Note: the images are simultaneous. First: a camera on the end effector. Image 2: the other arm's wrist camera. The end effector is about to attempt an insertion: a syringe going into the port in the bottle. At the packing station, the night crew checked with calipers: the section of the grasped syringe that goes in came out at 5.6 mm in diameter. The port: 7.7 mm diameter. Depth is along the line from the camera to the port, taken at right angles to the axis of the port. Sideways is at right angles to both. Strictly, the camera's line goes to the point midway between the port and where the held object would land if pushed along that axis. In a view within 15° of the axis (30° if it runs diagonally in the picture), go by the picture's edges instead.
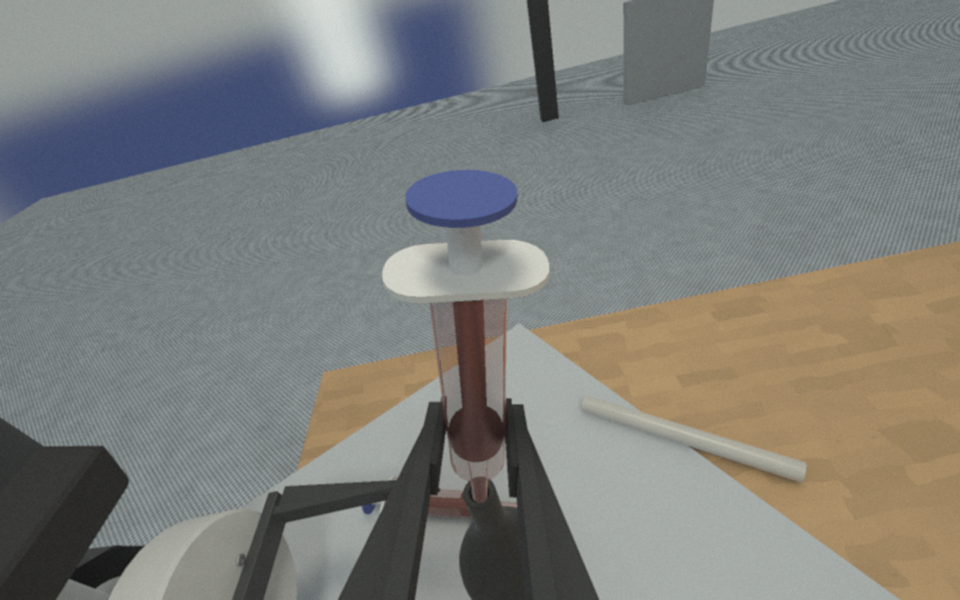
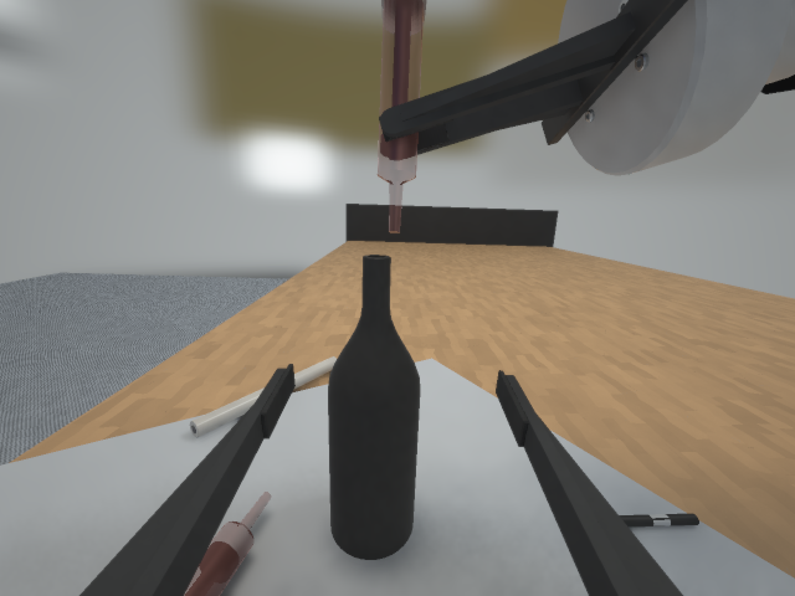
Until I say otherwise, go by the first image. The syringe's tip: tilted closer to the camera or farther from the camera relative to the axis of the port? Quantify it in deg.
Farther, 4 degrees
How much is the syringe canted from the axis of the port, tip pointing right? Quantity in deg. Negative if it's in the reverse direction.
-9
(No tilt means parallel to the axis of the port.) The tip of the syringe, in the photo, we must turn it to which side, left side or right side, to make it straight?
right
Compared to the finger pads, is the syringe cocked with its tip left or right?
Right
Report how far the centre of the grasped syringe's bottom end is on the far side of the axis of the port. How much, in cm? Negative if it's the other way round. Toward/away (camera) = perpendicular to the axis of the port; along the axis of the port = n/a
-0.72
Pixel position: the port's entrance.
[478, 491]
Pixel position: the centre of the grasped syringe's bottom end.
[480, 496]
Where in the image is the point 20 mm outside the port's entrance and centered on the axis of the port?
[465, 460]
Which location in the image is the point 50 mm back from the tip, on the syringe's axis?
[473, 395]
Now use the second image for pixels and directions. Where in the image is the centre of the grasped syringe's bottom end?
[394, 232]
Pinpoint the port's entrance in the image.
[376, 256]
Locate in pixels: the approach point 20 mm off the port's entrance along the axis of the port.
[377, 205]
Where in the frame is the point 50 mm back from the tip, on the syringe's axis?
[399, 105]
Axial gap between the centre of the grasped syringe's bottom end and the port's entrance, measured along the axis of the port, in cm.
0.98 cm
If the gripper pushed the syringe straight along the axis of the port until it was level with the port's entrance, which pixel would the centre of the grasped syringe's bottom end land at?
[393, 256]
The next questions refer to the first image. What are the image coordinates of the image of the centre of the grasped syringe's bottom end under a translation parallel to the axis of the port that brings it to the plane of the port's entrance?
[486, 510]
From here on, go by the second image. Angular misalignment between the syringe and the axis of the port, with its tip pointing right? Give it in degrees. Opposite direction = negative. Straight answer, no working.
-1
